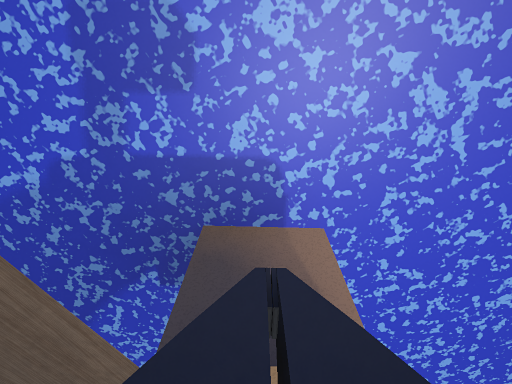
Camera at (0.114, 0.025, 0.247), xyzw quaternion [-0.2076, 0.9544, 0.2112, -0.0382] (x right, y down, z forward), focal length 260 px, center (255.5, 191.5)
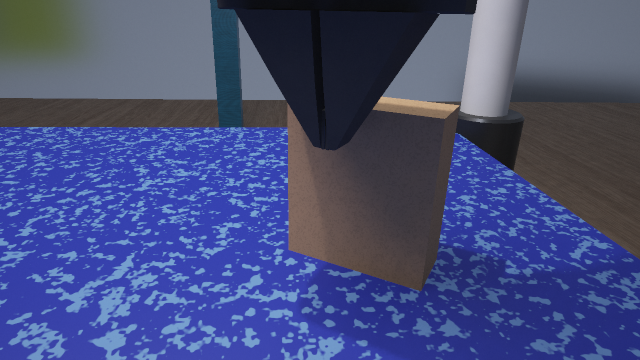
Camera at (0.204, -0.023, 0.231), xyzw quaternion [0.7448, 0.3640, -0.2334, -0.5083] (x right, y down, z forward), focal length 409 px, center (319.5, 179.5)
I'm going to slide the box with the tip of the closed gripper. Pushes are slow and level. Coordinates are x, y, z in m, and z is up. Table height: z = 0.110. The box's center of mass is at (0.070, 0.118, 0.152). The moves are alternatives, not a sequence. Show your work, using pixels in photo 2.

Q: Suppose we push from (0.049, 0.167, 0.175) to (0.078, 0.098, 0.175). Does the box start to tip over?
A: Center of mass: (366, 184)
Path: (402, 118) to (351, 151)
The push is 0.065 m up, and the edge of the base is 0.016 m past the center of mass.
Tipping takes table friction over about 0.2, and most tables have more.
Answer: Yes.

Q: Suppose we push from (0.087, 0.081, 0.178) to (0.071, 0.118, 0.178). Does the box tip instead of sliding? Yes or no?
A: Center of mass: (366, 184)
Path: (335, 158) to (372, 135)
The push is 0.068 m up, and the edge of the base is 0.016 m past the center of mass.
Tipping takes table friction over about 0.2, and most tables have more.
Answer: Yes
